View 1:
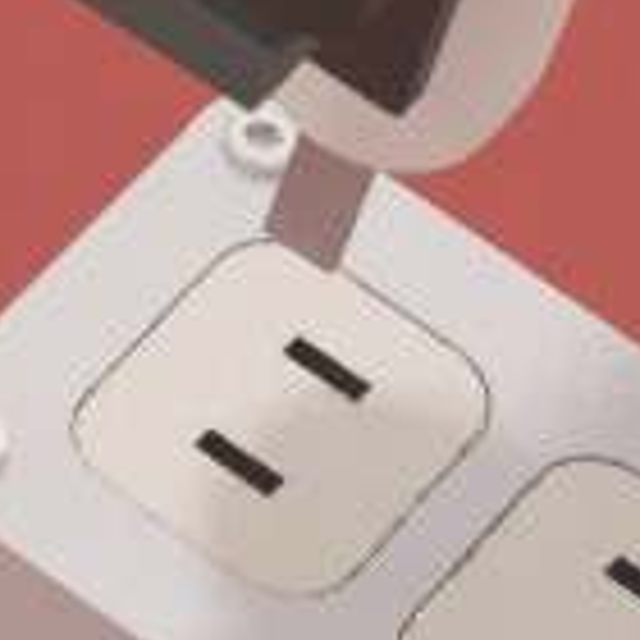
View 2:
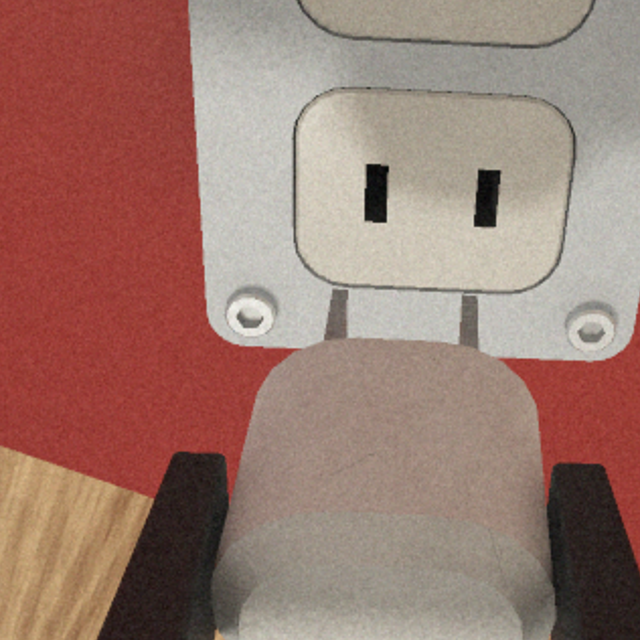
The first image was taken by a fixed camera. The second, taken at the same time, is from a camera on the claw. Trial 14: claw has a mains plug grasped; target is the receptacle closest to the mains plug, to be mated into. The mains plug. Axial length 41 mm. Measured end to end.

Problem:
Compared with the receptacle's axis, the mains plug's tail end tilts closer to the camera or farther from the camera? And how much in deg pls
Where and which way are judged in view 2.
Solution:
0°
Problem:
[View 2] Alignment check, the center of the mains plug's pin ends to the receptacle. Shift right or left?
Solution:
right
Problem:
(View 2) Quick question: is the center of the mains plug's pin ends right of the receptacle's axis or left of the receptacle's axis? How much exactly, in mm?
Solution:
left, 2.8 mm
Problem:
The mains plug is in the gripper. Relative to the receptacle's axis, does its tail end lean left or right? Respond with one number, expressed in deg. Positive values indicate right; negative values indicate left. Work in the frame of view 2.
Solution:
-1
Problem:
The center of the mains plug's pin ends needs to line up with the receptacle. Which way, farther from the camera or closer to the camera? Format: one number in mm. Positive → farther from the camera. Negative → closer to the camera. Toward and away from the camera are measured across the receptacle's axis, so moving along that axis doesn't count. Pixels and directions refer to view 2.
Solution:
-2.5
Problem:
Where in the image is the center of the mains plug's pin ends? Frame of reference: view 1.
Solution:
(342, 204)
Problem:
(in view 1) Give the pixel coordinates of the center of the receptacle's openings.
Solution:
(283, 415)
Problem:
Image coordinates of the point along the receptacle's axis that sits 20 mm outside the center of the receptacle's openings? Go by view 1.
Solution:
(346, 256)
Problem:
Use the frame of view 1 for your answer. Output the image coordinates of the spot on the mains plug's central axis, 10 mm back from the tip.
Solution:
(376, 119)
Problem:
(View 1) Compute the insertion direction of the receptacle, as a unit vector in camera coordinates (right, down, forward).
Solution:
[-0.21, 0.62, 0.76]
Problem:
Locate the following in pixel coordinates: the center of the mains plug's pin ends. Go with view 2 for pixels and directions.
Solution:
(404, 317)
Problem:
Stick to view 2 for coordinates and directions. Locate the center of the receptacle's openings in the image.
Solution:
(431, 196)
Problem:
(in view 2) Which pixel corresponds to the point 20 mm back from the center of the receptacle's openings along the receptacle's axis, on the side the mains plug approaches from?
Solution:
(432, 287)
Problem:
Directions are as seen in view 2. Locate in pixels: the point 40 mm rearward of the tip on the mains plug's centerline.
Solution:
(381, 625)
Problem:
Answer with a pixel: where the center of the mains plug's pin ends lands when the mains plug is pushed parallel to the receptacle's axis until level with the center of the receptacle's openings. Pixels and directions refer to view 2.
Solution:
(407, 215)
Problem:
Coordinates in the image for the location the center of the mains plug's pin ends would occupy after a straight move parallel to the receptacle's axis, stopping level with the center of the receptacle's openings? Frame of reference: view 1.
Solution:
(274, 376)
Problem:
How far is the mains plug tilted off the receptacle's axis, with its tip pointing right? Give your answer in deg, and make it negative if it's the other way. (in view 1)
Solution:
0
